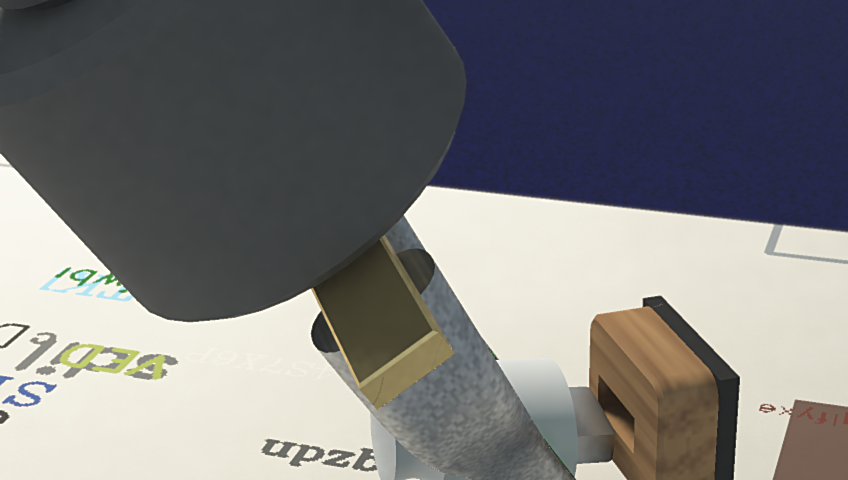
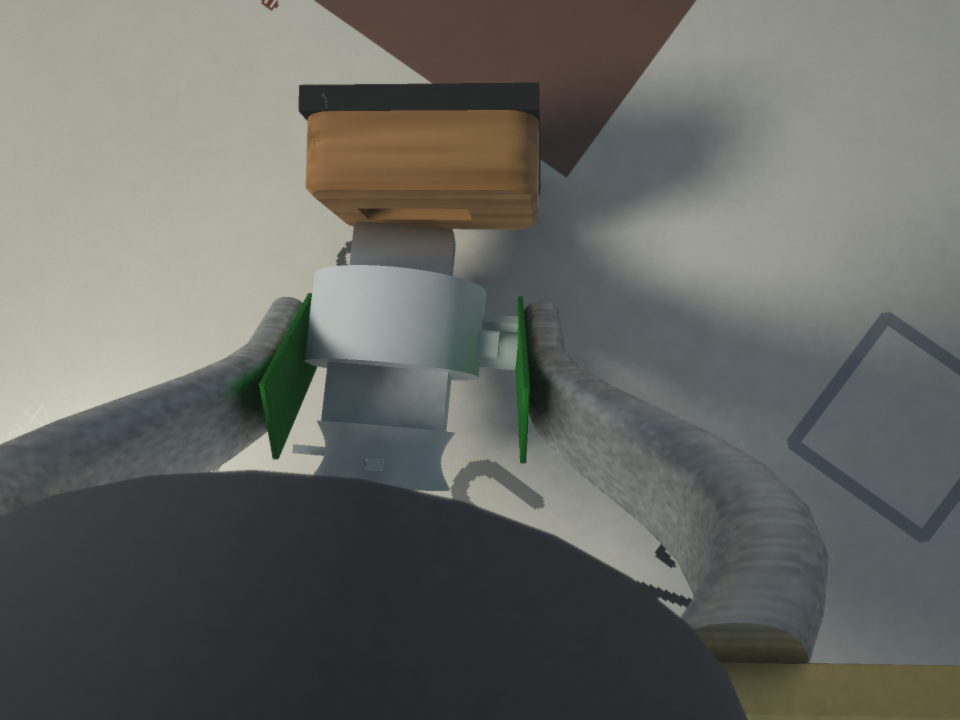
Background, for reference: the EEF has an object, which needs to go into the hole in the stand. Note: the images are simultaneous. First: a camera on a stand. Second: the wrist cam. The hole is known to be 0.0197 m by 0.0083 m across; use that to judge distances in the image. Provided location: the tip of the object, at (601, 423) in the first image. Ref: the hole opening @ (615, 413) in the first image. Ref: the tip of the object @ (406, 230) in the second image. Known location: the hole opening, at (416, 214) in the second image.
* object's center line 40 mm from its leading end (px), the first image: (415, 433)
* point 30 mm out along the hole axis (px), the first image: (478, 436)
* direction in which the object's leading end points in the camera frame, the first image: [0.97, -0.03, 0.24]
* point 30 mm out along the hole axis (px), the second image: (411, 379)
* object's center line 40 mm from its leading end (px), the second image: (384, 446)
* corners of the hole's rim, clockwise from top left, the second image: (356, 208), (467, 208), (472, 219), (368, 219)
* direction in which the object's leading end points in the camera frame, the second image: [0.08, -0.99, 0.12]
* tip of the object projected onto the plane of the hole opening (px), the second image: (406, 218)
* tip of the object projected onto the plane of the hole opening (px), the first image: (611, 421)
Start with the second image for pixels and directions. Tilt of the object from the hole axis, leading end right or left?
right
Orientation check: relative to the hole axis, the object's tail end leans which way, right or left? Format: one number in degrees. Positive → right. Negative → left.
-4.1
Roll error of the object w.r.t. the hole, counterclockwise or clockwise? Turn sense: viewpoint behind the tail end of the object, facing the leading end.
clockwise
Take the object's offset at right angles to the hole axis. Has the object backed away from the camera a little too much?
Yes
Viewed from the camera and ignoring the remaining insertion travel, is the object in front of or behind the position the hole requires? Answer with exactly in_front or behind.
behind
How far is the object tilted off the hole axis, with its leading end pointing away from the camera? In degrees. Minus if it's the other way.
4.7
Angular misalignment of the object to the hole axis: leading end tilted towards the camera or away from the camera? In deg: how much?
away, 4.7°
